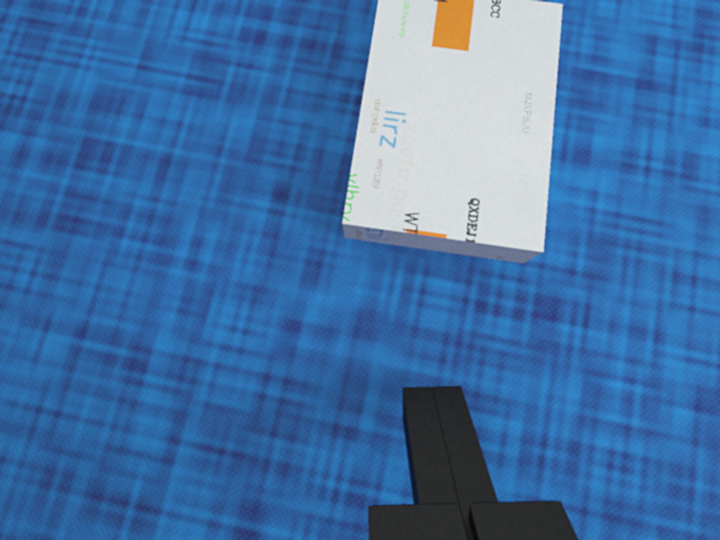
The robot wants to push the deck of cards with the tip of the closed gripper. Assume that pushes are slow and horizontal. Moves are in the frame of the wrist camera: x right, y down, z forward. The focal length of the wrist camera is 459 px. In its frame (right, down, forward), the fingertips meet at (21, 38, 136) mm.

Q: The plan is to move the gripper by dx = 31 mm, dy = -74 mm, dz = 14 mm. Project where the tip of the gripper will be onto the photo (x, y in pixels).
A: (518, 159)

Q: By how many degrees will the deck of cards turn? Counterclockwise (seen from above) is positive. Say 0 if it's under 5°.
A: 24

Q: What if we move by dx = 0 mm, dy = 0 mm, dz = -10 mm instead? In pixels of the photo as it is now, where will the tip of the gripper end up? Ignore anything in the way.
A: (435, 407)

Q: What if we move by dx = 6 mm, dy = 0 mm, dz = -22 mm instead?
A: (465, 421)

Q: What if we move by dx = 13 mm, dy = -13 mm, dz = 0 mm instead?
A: (472, 352)

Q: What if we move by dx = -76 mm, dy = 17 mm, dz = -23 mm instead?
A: (137, 491)
